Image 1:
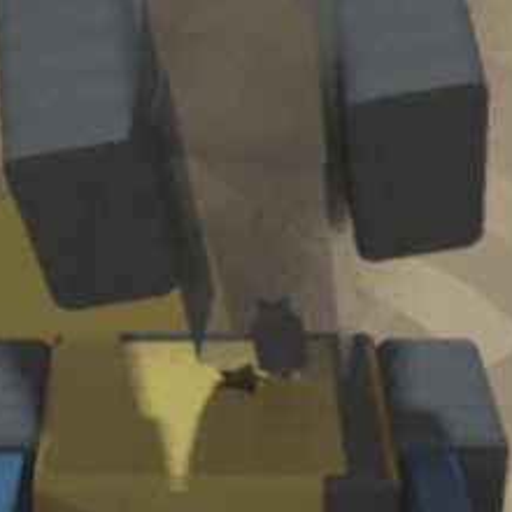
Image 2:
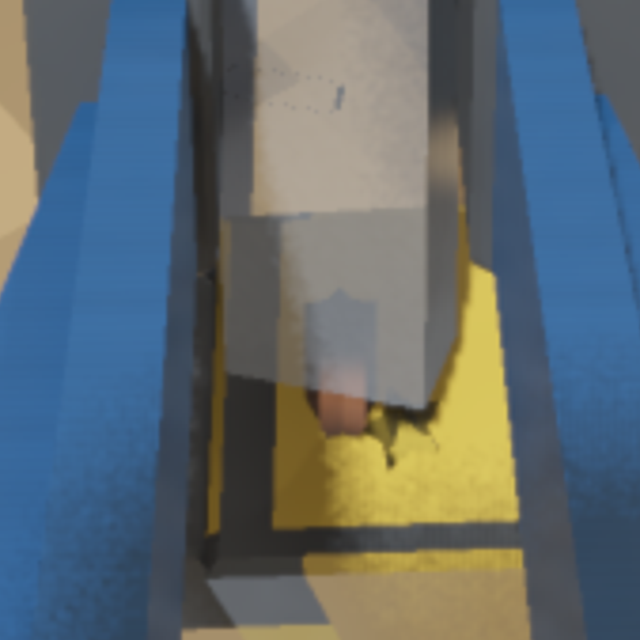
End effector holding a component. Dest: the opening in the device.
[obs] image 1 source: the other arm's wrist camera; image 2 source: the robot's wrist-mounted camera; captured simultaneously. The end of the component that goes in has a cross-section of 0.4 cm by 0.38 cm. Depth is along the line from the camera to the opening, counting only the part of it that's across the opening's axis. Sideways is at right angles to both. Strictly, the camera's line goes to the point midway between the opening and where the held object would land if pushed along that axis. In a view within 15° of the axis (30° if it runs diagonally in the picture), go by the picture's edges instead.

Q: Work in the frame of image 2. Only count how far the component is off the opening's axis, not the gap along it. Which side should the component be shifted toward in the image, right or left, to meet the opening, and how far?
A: Right, 3.0 mm
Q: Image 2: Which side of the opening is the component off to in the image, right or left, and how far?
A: Left, 3.0 mm
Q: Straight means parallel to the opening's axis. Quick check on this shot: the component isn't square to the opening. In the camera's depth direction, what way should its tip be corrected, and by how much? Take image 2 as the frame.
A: Away from the camera, 25°
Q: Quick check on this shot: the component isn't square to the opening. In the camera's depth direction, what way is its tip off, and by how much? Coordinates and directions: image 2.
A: Toward the camera, 25°
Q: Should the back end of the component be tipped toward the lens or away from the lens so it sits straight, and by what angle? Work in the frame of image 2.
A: Toward the lens, 25°
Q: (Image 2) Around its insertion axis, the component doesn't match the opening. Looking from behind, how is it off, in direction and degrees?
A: Clockwise by 13°
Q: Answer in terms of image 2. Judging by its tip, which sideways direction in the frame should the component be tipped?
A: Right
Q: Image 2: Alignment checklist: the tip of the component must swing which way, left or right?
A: right
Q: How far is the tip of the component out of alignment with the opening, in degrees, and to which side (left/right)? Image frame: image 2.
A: 18 degrees, left
